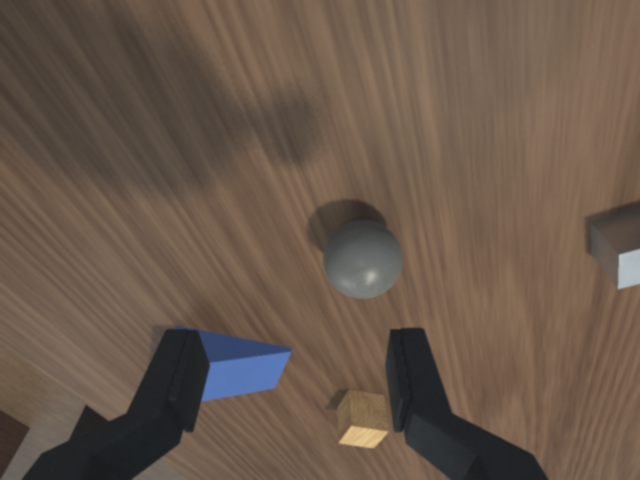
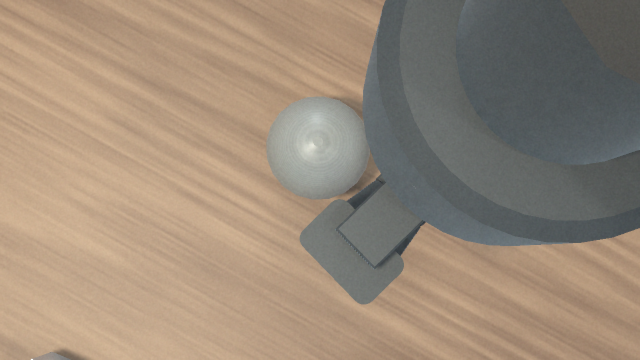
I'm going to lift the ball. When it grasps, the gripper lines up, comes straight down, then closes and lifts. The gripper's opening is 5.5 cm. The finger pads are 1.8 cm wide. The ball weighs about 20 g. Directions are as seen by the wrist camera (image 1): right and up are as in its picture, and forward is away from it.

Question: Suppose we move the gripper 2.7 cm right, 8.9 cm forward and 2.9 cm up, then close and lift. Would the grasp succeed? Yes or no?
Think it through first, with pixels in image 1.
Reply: Open fingertips: (305, 247) and (410, 246)
Their height above the table: 1.1 cm
Way in: clear.
The fingers overlap it by 2.9 cm from their tips.
Width at the pads: 3.9 cm
Once gripped, the pads press on it head-on.
Weight: about 20 g
Center of mass: (362, 258), 0.0 cm horizontally from the middle of where it's gripped
The pads can hold that.
Answer: Yes

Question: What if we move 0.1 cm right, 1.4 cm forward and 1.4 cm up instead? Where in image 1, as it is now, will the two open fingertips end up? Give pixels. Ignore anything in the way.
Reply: (218, 295) and (382, 294)

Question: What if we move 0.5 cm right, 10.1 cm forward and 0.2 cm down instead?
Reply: (265, 301) and (364, 301)

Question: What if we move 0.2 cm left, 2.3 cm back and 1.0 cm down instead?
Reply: (170, 412) and (395, 411)

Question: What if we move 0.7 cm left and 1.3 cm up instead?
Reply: (181, 305) and (363, 304)

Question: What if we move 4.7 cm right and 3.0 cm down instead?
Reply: (359, 446) and (543, 446)

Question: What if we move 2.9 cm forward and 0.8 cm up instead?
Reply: (227, 305) and (374, 304)
